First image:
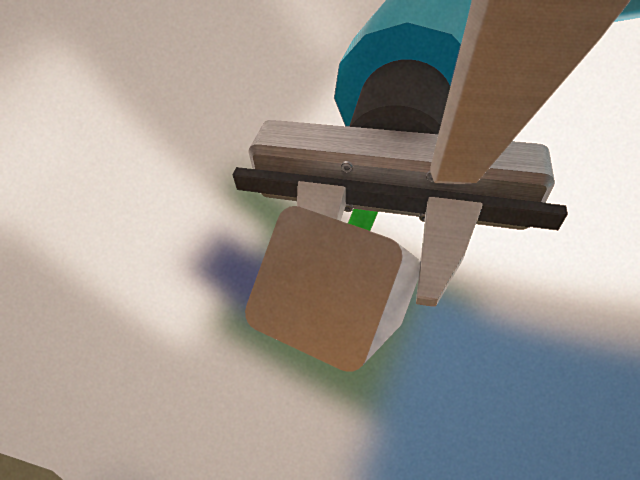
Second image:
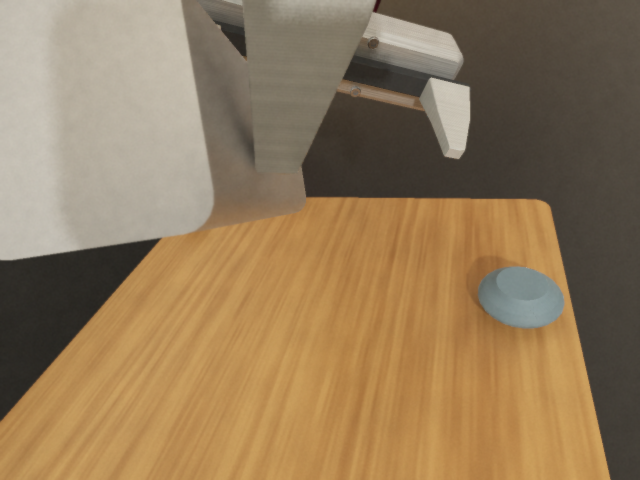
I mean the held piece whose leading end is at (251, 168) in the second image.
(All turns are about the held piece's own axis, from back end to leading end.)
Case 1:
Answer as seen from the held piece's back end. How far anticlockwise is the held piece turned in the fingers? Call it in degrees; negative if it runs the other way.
+11.5
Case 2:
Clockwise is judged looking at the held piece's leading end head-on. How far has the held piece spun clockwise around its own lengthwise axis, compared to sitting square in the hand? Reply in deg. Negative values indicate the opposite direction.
+11.5
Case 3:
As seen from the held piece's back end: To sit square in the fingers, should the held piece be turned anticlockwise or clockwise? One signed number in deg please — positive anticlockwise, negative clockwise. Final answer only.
-11.5
